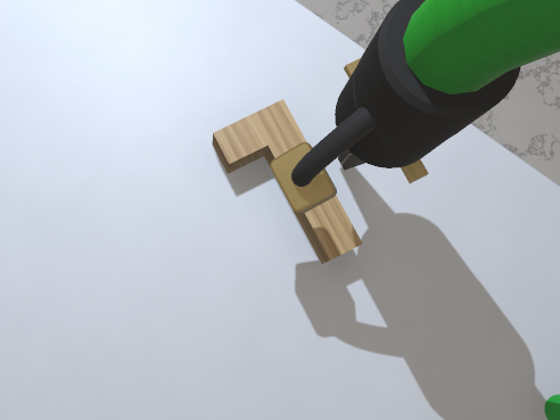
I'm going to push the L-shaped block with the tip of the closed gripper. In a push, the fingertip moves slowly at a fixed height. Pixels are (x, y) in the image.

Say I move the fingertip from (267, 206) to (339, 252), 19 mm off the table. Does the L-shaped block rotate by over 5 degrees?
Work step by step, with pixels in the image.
In the image, it goes mostly right.
The center of mass is at (289, 174).
The push's line passes below the center of mass.
Pushing right, below the center of mass, turns it counterclockwise.
Answer: Yes.
